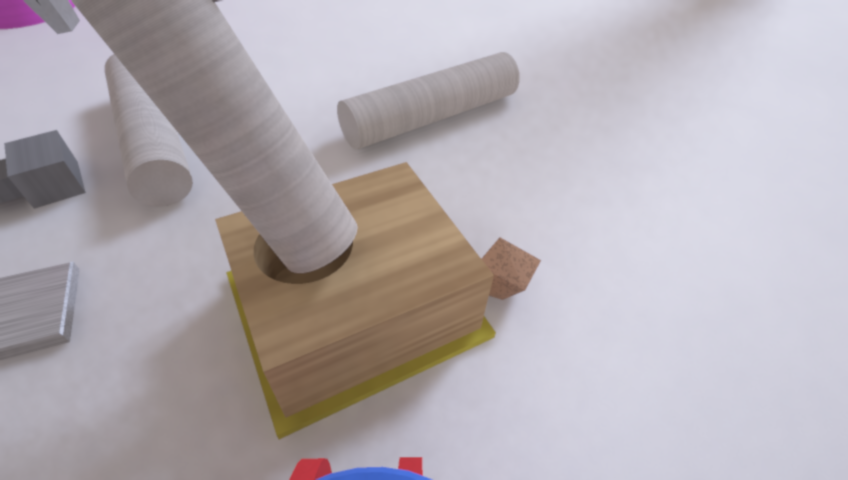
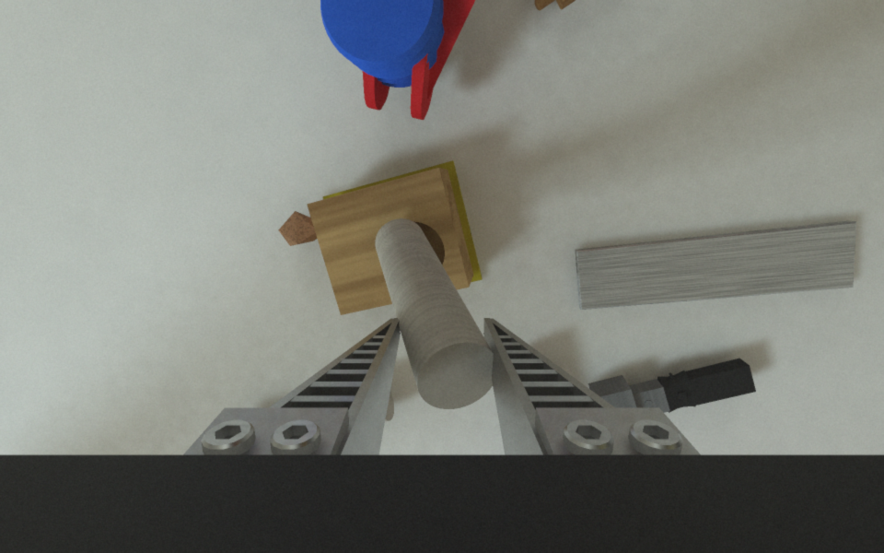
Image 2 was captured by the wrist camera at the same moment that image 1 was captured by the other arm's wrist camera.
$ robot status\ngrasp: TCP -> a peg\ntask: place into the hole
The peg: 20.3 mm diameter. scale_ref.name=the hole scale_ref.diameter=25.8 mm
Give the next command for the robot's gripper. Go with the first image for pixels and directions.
Swing the peg's back end 21 deg to the right and 18 deg toward the viewer, pivoting on its tip. Shift the peg 4.4 mm to the left and 5.3 mm away from the viewer. Then slide it straight in.
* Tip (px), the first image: (321, 243)
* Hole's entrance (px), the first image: (303, 244)
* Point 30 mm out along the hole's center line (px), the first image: (282, 153)
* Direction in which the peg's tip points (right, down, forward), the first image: [0.40, 0.73, 0.56]
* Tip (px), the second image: (400, 242)
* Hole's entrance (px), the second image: (414, 252)
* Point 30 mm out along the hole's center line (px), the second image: (396, 265)
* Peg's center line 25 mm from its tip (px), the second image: (411, 269)
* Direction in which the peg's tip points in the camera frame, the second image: [-0.25, -0.45, 0.85]
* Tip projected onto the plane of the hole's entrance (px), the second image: (402, 240)
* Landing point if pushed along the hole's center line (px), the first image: (323, 255)
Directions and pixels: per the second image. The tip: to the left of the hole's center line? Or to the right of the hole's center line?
Left
